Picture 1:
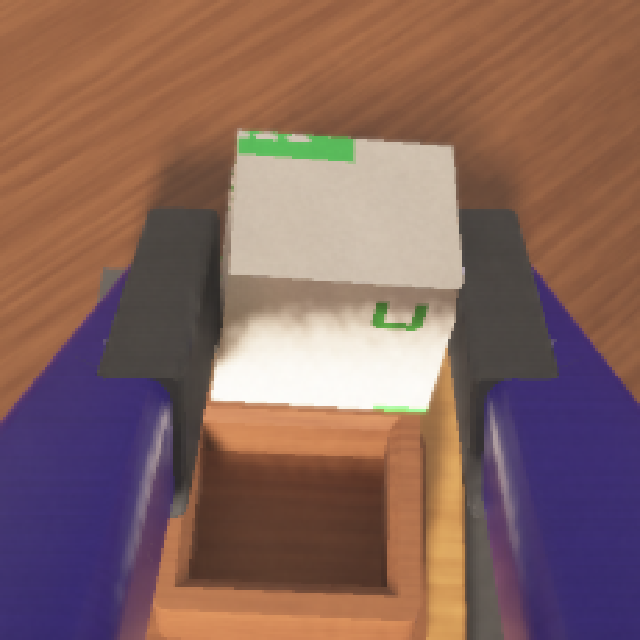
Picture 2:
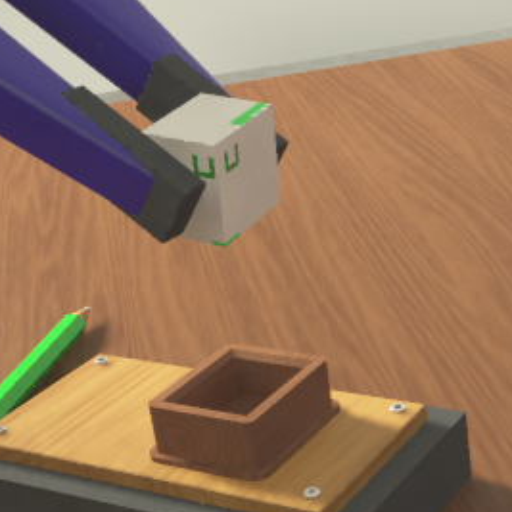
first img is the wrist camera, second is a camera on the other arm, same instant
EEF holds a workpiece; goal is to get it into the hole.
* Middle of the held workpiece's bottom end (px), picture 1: (319, 332)
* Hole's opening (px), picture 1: (292, 497)
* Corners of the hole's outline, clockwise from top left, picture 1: (203, 417), (389, 426), (387, 583), (187, 574)
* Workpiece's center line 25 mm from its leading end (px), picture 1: (346, 209)
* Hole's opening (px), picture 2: (238, 380)
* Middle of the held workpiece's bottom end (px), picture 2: (218, 216)
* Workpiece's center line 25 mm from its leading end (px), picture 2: (207, 120)
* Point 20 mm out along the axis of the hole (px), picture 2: (226, 309)
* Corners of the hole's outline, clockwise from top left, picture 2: (170, 399), (232, 352), (304, 362), (244, 412)
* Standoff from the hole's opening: 46 mm
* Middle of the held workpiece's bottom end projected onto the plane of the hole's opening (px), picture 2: (246, 386)
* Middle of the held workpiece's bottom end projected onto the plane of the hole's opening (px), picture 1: (308, 472)
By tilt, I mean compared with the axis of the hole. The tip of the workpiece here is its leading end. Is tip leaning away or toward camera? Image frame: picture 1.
toward
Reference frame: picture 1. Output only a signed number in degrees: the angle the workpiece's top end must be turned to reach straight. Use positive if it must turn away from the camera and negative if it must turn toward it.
-7
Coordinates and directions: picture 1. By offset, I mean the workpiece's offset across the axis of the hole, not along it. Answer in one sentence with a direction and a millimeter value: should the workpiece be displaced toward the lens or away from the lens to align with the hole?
It should be displaced 4 mm toward the lens.
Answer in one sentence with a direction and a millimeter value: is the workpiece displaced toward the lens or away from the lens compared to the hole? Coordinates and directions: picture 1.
It is displaced 4 mm away from the lens.
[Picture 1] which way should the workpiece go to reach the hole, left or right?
left
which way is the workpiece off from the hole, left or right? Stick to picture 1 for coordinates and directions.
right
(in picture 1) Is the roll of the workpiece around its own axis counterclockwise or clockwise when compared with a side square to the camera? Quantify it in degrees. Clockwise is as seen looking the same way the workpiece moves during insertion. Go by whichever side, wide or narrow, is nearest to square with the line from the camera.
Counterclockwise, 10°
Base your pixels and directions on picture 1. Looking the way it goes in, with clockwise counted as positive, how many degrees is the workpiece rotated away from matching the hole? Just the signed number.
-2
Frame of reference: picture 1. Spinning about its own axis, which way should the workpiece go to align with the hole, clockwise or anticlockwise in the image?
It should go clockwise.
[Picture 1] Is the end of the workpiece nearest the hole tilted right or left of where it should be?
left
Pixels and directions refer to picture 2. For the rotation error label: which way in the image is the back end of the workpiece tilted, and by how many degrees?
Right, 3°
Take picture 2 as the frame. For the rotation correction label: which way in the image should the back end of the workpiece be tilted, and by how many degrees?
Left, 3°
